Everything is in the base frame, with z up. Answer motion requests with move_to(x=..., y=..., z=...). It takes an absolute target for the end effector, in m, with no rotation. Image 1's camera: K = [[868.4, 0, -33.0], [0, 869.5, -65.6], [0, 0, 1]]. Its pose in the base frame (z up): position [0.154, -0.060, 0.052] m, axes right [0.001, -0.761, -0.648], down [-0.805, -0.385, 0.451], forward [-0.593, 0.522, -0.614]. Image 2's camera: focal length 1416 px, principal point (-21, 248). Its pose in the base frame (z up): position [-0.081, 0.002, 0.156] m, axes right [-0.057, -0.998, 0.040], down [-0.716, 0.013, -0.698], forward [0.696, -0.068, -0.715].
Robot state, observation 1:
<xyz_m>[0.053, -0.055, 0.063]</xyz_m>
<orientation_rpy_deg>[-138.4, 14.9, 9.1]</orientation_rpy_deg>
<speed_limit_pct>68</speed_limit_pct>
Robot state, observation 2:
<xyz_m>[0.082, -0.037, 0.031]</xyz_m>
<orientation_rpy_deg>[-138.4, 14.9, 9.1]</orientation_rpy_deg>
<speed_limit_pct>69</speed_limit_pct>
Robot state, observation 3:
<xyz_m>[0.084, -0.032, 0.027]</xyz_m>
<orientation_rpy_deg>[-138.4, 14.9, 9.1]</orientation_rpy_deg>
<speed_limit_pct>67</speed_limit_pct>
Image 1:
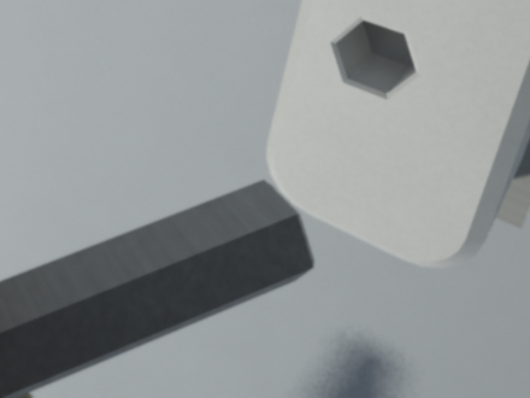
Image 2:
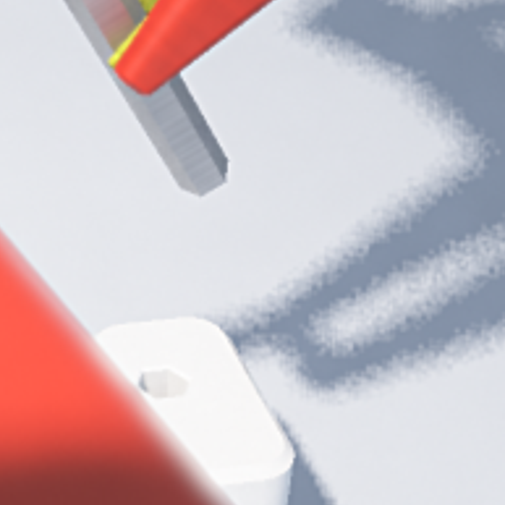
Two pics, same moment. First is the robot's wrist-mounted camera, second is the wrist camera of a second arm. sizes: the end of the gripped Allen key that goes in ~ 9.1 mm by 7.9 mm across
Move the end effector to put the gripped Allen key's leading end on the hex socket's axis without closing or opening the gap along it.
move_to(x=0.083, y=-0.027, z=0.027)
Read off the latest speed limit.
67%
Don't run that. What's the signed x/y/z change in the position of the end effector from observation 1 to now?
[0.031, 0.023, -0.036]
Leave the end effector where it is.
move_to(x=0.084, y=-0.032, z=0.027)
